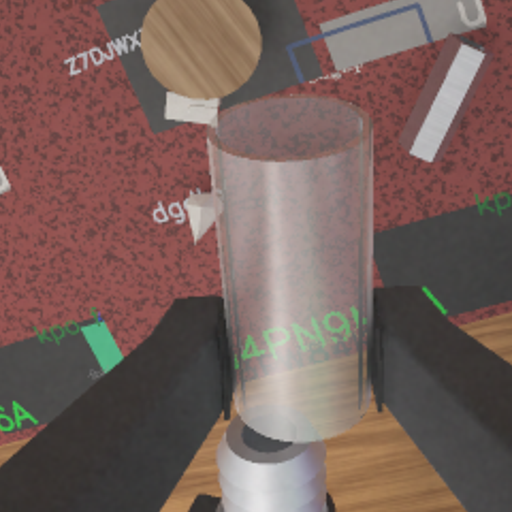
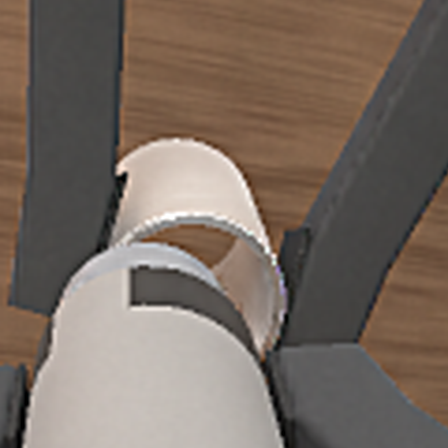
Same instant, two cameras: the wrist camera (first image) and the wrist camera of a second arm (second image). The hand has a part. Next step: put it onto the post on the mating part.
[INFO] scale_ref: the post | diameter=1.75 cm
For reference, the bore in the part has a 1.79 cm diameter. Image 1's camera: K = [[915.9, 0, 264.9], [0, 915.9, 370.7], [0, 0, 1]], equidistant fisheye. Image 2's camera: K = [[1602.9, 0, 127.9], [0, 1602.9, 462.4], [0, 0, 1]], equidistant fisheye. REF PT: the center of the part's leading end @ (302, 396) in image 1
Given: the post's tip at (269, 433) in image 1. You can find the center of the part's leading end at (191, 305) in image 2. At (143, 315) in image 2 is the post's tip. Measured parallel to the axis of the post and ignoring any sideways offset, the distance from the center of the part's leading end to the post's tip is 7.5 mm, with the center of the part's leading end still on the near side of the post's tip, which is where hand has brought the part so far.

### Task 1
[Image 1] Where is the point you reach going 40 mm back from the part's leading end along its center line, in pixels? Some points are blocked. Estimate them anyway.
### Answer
(290, 151)

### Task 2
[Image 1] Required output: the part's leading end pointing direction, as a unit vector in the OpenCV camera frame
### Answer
[0.06, 0.77, 0.63]

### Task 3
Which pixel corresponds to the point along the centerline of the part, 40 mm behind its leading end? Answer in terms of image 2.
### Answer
(176, 219)

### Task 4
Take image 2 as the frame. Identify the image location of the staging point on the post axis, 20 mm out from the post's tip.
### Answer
(140, 265)

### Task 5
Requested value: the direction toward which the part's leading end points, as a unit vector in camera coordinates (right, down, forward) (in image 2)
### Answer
[0.01, 0.37, -0.93]

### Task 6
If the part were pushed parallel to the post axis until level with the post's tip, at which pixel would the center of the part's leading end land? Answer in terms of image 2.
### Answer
(194, 325)

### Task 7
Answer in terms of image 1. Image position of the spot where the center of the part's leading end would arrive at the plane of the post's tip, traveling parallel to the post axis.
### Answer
(304, 433)

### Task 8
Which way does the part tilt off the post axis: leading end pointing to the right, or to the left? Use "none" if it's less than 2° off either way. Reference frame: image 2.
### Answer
none

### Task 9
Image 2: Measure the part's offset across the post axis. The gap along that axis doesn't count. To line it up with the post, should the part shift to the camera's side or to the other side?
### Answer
the camera's side

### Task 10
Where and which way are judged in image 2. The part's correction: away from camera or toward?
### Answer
Toward the camera.

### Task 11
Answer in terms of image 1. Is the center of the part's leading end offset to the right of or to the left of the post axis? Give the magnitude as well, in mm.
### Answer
Right, 5.4 mm

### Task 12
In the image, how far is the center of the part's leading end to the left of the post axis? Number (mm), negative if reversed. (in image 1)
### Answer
-5.4
